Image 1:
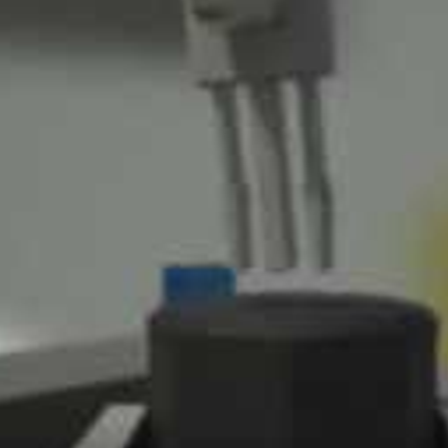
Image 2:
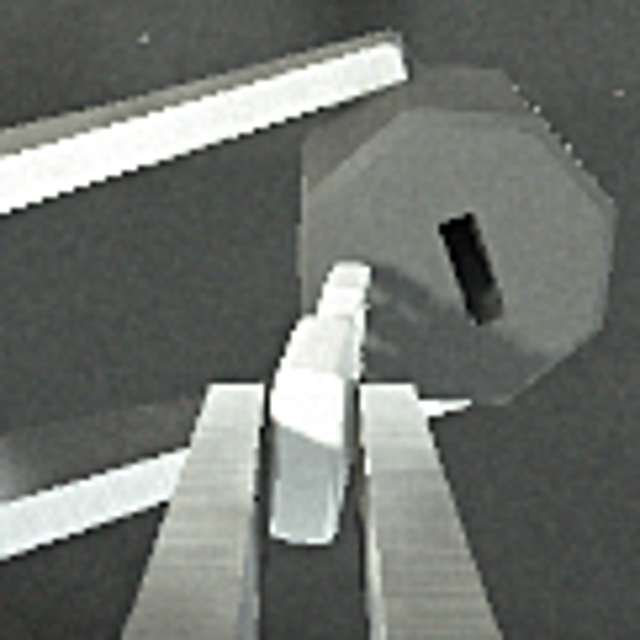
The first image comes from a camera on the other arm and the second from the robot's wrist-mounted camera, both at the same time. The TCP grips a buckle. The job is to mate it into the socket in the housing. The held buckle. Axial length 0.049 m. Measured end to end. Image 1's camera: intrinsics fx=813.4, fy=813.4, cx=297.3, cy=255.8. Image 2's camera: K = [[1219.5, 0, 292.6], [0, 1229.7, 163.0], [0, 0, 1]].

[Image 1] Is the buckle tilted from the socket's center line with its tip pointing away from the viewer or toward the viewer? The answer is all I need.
Away
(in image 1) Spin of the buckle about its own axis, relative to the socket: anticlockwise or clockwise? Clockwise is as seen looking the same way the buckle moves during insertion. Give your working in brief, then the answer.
Across its tip, its midline runs from (237, 270) to (329, 269)
Matched to the socket, that would run from (232, 274) to (332, 265)
So it's rolled about 22° clockwise
So: Clockwise
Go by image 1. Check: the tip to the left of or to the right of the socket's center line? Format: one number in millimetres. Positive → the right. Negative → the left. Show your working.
Tip at (282, 269), socket at (300, 302)
Gap along the axis ≈ 7.8 mm
Pushed straight in, it lands at (282, 317)
Its miss has a component of 17.3 px to the left
Scale that way ≈ 5.69 px/mm
Offset = 17.3 / 5.69 = 3.0 mm
So: -3.0
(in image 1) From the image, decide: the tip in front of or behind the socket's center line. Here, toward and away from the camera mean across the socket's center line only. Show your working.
Image 1: tip at (282, 269), socket at (300, 302)
Image 2: tip at (349, 313), socket at (473, 270)
Let g be the gap along the axis, d the offset away from image 1's camera, and s the offset to the right in image 1
s ≈ -3.0 mm
In image 1 it looks 5.3 mm out along the axis: 0.99 g + 0.12 d = 5.3
In image 2 it looks -20.4 mm across the axis (right is positive): 1.0 d - 0.05 s = -20.4
Solving: g = 7.8 mm, d = -20.5 mm
So: In front
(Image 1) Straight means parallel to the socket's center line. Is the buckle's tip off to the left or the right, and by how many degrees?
The right, 5°
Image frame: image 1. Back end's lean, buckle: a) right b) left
b
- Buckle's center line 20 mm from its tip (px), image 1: (270, 146)
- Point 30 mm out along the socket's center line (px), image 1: (300, 142)
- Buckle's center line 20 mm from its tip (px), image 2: (333, 364)
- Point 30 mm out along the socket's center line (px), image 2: (504, 349)
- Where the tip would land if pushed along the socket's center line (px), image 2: (346, 294)
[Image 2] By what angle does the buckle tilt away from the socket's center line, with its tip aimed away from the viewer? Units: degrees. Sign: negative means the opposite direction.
5
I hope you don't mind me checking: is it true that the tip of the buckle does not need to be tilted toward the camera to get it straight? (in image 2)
No
